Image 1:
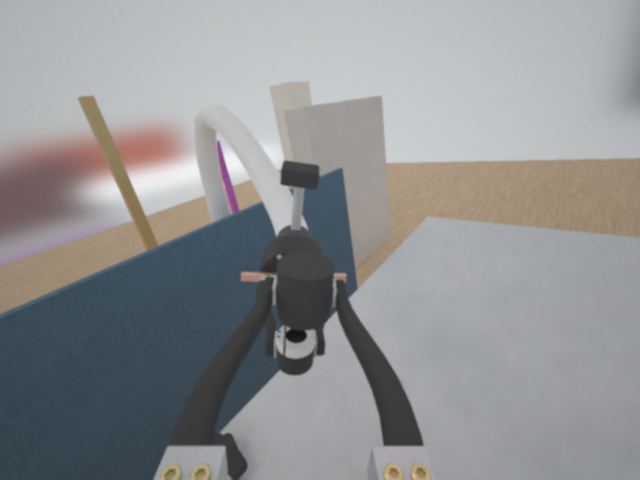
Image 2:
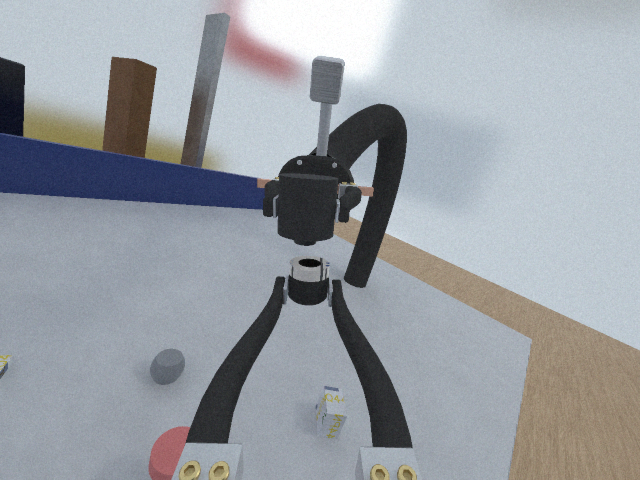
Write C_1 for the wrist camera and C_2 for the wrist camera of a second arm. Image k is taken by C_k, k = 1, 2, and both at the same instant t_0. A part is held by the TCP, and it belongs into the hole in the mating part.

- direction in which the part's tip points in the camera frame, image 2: [-0.07, 0.96, 0.27]
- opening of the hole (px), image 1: (296, 335)
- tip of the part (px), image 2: (305, 242)
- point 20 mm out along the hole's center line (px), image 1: (297, 310)
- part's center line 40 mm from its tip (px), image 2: (308, 177)
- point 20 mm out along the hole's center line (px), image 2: (311, 232)
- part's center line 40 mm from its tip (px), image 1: (306, 265)
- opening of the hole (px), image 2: (309, 262)
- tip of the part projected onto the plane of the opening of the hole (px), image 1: (302, 335)
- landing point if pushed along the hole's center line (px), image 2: (303, 262)
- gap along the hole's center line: 13.4 mm
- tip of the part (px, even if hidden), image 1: (302, 319)
